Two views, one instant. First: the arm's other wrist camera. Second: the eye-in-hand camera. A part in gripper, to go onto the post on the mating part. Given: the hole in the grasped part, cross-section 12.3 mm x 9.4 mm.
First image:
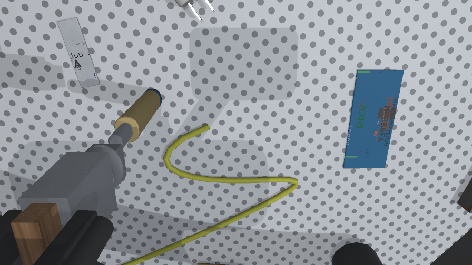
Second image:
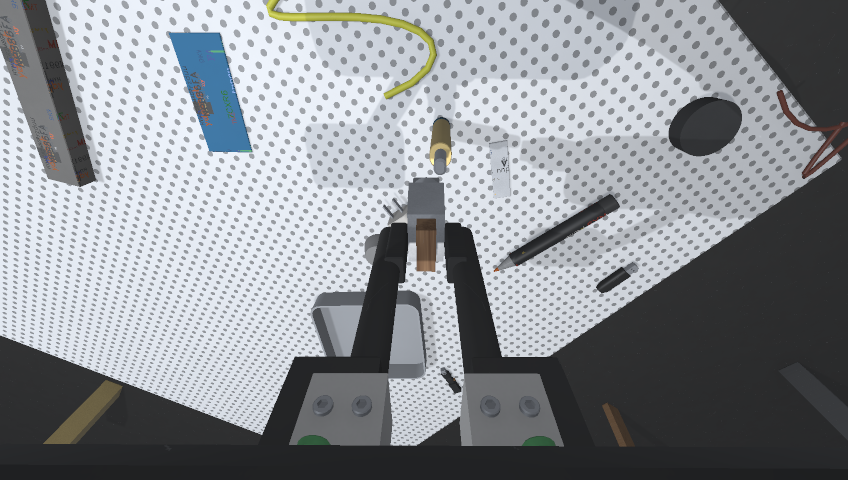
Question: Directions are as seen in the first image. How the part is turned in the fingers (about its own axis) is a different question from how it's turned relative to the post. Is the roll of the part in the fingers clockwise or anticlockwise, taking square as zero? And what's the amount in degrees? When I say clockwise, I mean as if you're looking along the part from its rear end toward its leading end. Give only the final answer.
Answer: 0°
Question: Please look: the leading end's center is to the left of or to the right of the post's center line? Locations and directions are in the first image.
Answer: right
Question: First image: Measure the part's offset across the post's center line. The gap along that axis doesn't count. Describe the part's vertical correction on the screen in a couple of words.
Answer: Move it down
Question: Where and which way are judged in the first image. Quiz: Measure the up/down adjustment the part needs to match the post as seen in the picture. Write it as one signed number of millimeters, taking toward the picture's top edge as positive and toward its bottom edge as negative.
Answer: -3.9 mm
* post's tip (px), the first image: (114,144)
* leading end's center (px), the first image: (110,160)
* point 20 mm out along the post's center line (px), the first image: (102,158)
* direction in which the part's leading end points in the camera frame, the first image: [0.00, -0.36, 0.93]
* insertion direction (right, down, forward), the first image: [-0.05, -0.35, 0.94]
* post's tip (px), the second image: (440,167)
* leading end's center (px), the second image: (426,191)
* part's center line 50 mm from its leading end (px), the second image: (426,235)
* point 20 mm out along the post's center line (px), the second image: (439,179)
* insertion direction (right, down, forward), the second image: [0.05, -0.53, 0.85]
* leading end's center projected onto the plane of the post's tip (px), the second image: (428,173)
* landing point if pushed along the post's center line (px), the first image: (127,138)
